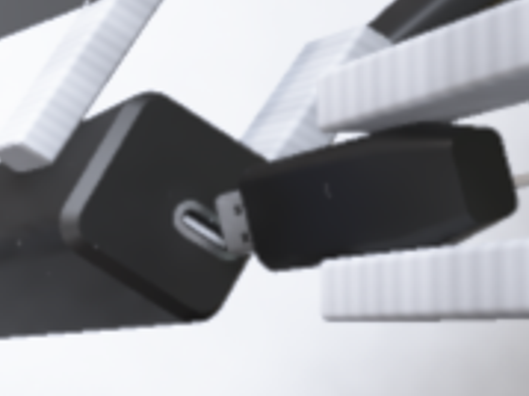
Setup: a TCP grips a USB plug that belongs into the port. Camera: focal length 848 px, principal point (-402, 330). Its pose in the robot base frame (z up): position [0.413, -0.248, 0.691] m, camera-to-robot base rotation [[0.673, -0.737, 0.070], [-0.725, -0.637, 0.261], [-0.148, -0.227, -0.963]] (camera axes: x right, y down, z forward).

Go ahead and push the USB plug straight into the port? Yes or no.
No. Roll the USB plug 44.4° anticlockwise, as seen from its rear end. Shift the USB plug 1.4 mm toward the viewer. Then push it straight in.
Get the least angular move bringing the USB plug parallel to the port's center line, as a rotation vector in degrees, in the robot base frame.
[-2, -1, 0]
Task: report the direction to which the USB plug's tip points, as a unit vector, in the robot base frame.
[-0.01, 0.29, -0.96]
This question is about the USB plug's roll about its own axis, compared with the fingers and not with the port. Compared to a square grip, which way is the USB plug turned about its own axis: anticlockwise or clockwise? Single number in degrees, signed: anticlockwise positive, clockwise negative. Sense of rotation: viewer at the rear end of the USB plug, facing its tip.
12.9
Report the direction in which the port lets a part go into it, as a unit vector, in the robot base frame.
[0.00, 0.26, -0.97]
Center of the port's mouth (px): (209, 230)
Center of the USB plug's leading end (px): (229, 225)
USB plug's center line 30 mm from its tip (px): (482, 175)
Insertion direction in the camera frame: [-0.05, 0.05, 1.00]
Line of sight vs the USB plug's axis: 42.0°
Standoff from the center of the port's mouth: 1.7 mm
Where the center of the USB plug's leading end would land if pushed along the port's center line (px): (218, 228)
